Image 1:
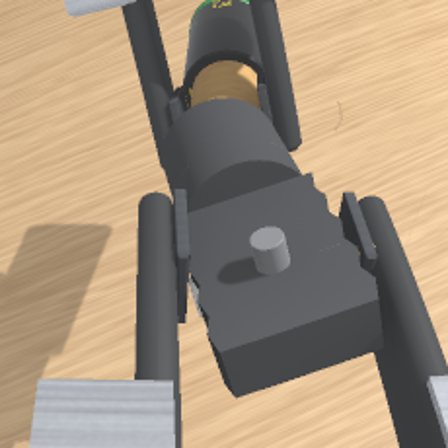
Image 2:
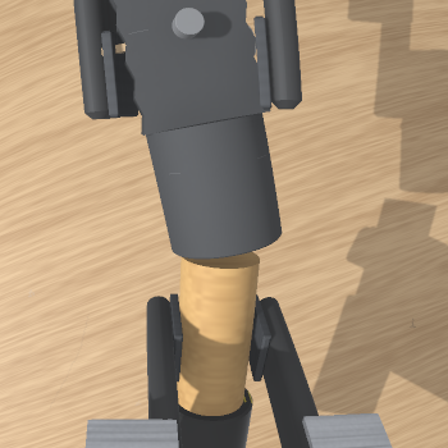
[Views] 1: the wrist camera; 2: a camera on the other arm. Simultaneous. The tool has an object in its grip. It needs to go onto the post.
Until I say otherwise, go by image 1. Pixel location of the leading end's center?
(219,150)
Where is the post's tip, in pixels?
(226,172)
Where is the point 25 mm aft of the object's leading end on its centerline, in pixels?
(251,223)
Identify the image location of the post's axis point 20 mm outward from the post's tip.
(225,230)
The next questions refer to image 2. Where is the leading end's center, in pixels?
(226,240)
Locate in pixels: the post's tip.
(220,255)
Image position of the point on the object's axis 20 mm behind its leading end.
(207,141)
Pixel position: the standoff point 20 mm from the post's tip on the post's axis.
(225,165)
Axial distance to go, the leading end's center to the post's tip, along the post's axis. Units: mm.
6.1 mm
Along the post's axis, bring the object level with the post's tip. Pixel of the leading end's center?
(224,268)
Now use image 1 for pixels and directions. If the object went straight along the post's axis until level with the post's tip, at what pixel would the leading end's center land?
(220,135)
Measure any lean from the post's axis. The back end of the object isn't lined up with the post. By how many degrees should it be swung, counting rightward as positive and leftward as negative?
-13.2°
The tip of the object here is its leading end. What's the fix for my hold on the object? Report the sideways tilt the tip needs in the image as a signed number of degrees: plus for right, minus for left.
13.2°
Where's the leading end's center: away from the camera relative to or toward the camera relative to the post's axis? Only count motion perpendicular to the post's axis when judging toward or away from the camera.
toward
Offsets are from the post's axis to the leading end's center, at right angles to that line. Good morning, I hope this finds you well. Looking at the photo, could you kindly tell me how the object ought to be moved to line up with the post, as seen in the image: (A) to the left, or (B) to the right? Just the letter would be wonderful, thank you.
B
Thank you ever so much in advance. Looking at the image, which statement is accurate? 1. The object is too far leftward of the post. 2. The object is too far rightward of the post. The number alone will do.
1
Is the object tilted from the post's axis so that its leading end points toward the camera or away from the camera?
away
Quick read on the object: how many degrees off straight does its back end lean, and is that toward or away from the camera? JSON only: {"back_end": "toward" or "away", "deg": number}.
{"back_end": "toward", "deg": 1.7}
